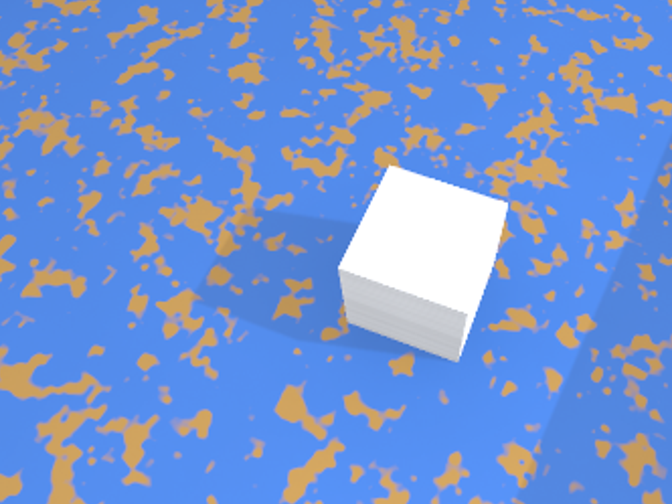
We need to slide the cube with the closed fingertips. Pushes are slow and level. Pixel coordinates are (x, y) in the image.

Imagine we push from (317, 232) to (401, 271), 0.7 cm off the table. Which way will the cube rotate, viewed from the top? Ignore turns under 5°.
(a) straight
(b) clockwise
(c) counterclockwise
a
